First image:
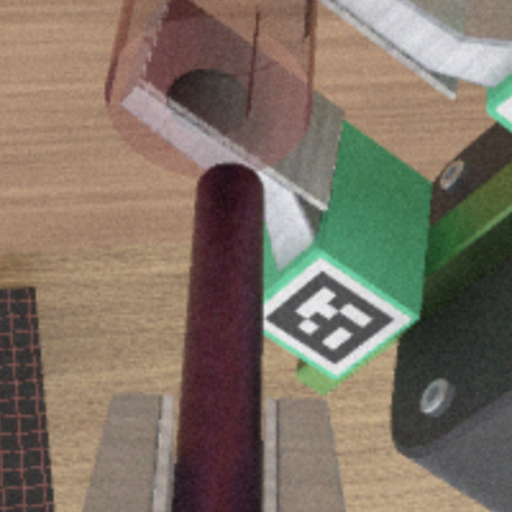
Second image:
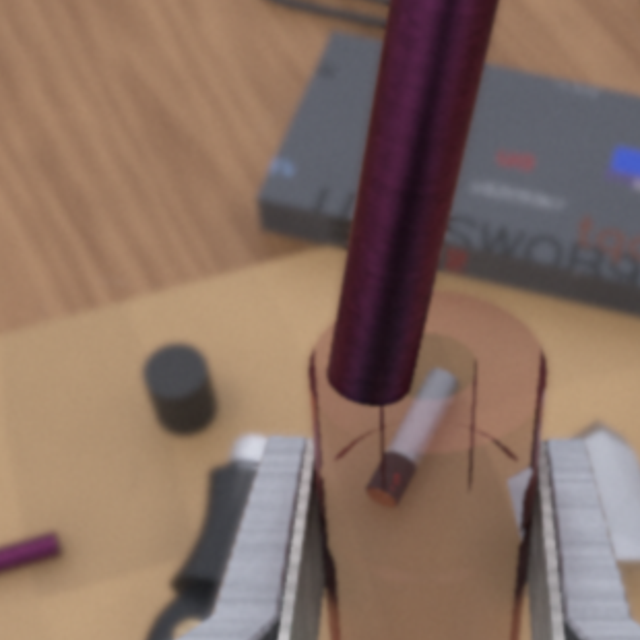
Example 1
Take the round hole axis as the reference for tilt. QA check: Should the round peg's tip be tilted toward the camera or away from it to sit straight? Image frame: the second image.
The tip should be tilted 3.4° away from the camera.

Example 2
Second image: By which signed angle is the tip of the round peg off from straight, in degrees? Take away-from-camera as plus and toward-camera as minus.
-3.4°

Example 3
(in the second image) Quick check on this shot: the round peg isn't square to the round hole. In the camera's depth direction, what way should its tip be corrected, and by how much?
Away from the camera, 3.4°

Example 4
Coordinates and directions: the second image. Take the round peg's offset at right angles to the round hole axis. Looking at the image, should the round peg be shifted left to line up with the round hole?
No

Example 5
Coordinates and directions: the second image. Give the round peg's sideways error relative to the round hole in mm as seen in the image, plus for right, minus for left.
-5.3 mm

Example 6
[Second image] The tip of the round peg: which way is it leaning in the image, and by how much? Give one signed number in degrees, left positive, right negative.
10.0°

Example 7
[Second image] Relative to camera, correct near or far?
Far

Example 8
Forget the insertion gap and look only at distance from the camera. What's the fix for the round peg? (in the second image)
Move it away from the camera.

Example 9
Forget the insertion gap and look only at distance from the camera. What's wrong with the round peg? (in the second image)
Too close to the camera.
